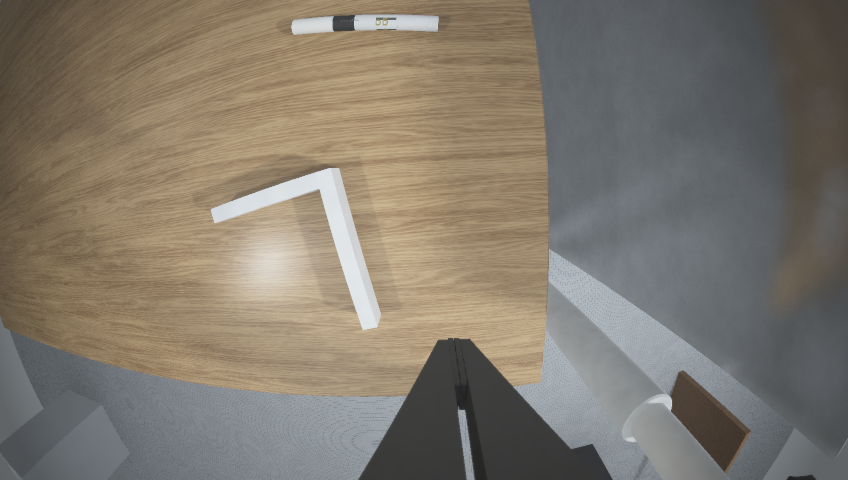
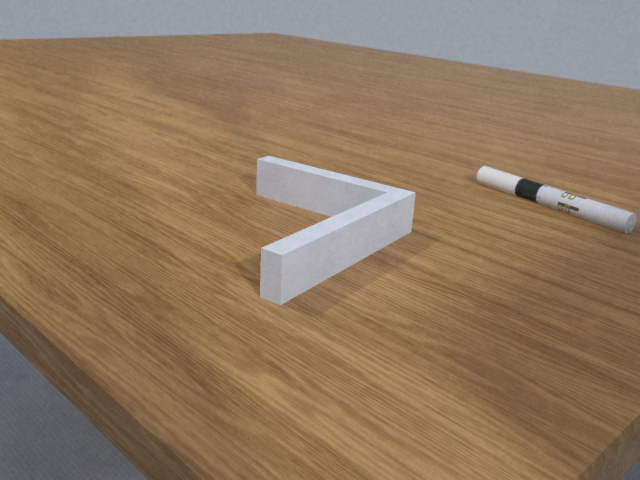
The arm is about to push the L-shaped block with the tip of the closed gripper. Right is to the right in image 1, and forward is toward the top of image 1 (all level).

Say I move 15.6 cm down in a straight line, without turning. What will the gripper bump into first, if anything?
Nothing
